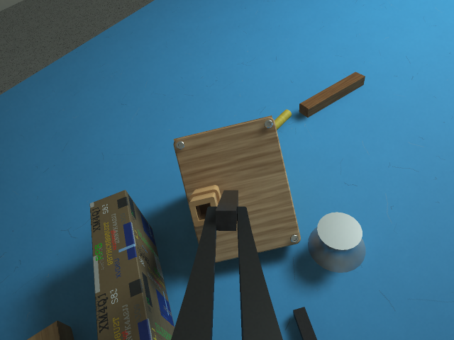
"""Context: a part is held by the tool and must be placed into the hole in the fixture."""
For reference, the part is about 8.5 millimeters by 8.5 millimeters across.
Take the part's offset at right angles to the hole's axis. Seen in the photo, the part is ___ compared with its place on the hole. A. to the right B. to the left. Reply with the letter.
A

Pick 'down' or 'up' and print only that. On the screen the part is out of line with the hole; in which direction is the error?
up

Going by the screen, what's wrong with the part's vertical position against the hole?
It's high

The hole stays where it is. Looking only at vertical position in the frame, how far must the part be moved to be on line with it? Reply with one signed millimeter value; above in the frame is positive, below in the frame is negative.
-12.6 mm

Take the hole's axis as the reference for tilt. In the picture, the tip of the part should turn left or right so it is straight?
left

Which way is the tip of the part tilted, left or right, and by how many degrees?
Right, 3 degrees

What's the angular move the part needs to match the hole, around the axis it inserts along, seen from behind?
13 degrees counterclockwise
